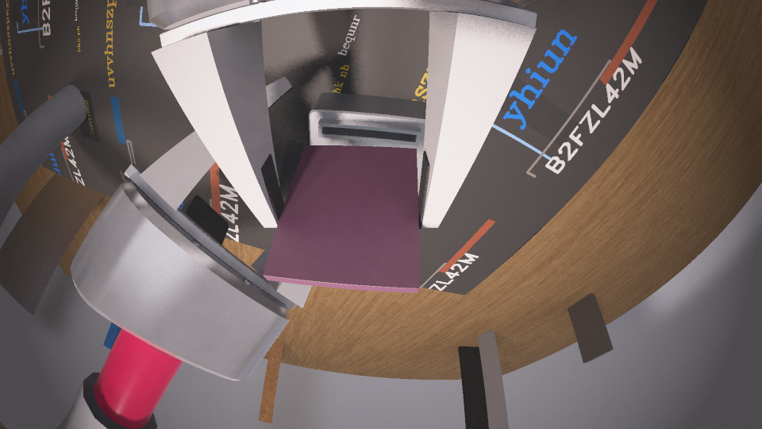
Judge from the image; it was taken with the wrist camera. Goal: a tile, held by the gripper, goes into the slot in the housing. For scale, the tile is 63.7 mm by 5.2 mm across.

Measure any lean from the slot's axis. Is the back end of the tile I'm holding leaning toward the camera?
No.

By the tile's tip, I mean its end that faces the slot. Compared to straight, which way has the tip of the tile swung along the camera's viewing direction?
Toward the camera

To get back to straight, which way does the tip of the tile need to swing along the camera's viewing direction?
Away from the camera

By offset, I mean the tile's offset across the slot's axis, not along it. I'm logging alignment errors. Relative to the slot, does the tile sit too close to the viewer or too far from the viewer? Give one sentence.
It sits too close to the viewer.

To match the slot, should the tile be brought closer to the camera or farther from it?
Farther

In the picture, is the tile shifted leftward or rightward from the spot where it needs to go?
It's shifted leftward.

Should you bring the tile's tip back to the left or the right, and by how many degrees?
The left, 2°

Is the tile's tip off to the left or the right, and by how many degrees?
The right, 2°

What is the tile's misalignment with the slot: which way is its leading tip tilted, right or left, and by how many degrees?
Right, 2 degrees

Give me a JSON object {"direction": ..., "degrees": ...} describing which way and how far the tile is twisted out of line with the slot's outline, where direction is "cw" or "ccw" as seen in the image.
{"direction": "ccw", "degrees": 6}
